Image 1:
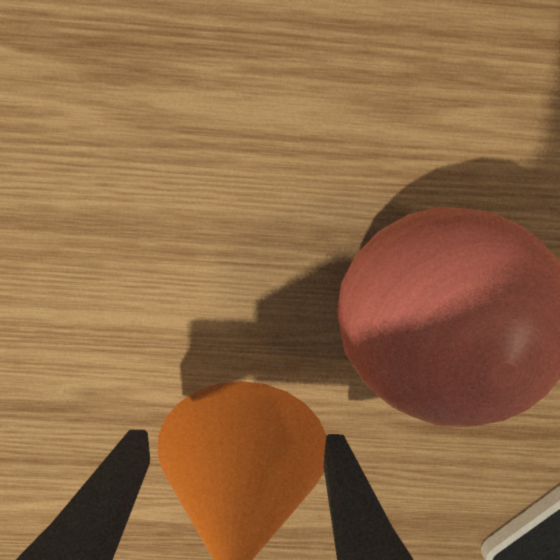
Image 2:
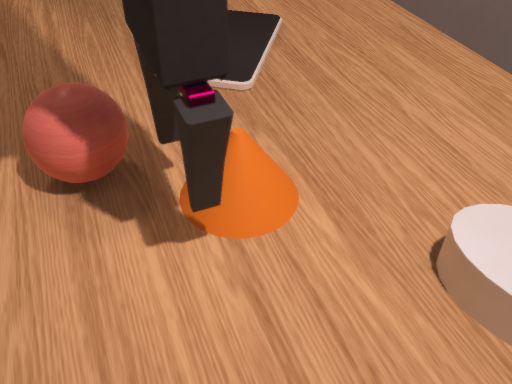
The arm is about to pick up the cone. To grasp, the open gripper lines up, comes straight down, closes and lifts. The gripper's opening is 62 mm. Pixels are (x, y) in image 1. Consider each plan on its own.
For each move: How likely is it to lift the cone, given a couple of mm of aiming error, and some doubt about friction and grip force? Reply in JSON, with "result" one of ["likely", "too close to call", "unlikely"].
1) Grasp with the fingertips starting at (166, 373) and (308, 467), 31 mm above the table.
{"result": "unlikely"}
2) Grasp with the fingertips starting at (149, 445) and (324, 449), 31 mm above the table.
{"result": "unlikely"}
